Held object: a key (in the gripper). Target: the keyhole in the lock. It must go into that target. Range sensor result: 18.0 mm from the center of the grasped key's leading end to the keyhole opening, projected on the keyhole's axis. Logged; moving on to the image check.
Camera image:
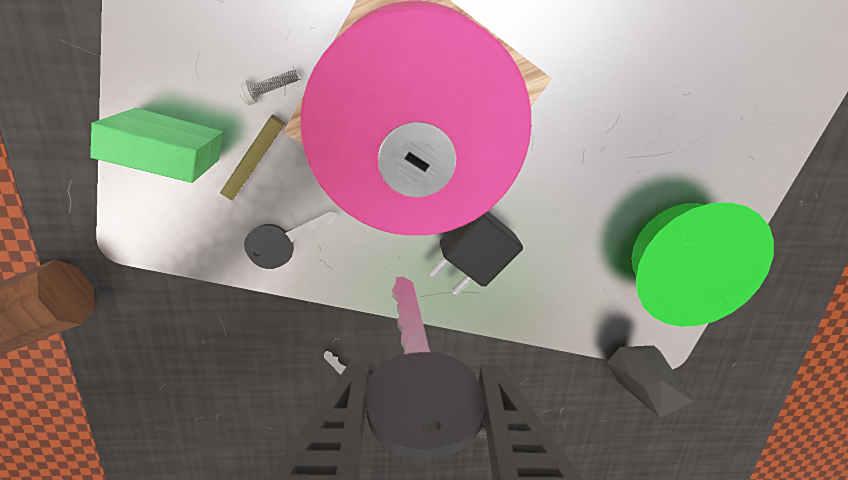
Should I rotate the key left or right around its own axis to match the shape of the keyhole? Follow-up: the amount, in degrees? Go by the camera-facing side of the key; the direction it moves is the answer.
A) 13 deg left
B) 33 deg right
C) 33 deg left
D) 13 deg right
B

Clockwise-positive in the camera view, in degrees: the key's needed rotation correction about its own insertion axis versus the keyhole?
33°

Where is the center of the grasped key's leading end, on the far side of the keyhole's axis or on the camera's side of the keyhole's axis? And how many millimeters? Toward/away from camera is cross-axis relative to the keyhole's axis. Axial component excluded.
31.2 mm to the far side

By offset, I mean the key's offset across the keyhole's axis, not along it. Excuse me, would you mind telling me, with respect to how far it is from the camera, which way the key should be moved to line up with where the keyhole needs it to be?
Nearer the camera

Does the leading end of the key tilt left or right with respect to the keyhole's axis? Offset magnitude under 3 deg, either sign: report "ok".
left

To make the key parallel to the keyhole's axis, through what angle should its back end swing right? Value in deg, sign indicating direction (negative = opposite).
-8

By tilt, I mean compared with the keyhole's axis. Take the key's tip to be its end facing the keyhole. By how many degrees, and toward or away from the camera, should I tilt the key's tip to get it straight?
5 degrees, away from the camera.

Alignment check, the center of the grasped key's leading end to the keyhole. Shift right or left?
right

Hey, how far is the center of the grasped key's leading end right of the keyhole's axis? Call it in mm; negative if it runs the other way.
-5.5
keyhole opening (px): [417, 161]
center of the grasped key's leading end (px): [399, 279]
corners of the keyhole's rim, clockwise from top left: [409, 151], [430, 165], [425, 172], [403, 158]
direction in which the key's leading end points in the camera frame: [-0.16, -0.55, 0.82]
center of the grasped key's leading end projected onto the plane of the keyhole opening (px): [400, 250]
